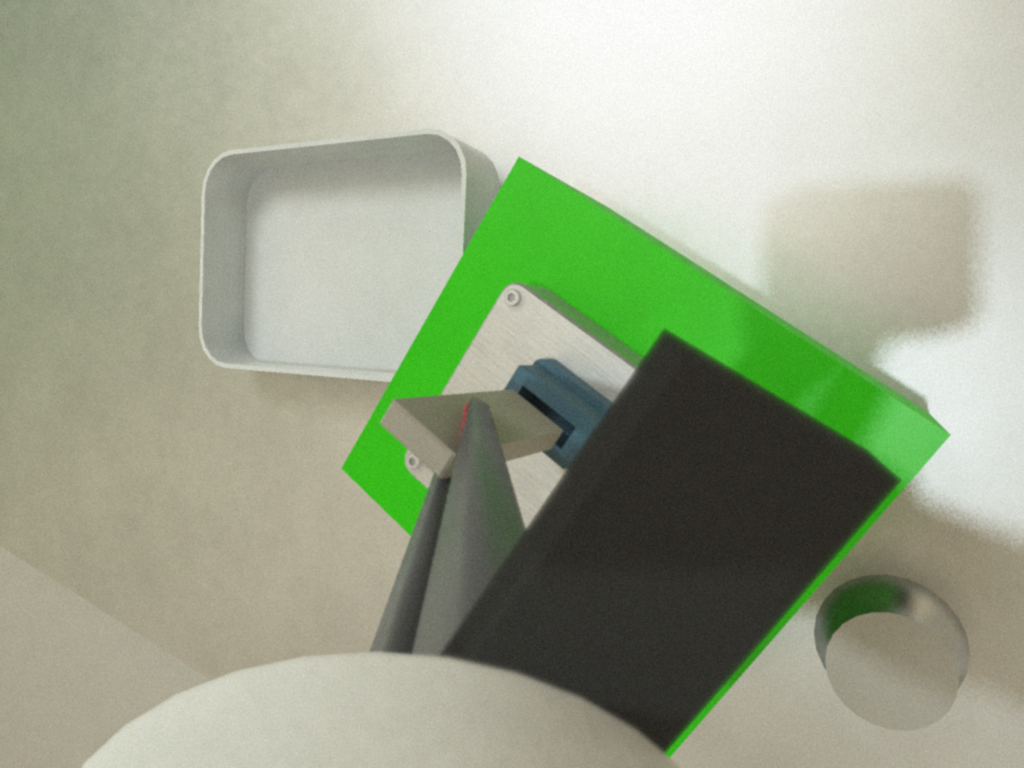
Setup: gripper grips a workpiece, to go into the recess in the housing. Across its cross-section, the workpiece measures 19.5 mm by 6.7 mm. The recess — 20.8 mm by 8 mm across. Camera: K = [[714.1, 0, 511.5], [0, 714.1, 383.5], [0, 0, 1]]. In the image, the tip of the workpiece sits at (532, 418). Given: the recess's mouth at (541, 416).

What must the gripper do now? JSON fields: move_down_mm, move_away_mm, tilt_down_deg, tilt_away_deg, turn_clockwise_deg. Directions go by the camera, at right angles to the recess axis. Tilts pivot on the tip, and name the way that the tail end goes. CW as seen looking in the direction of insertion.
{"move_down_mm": -0.1, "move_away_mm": 0.2, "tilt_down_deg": 0, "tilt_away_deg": 0, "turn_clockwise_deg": 0}
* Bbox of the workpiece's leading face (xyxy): [504, 392, 561, 445]
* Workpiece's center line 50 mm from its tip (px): (436, 435)
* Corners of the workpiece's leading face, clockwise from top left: (513, 392), (561, 430), (551, 445), (504, 407)
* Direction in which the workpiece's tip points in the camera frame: [0.46, -0.03, 0.89]
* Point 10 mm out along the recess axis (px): (527, 419)
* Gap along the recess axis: 6.9 mm
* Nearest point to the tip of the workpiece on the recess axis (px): (531, 418)
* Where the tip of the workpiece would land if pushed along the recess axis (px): (542, 417)
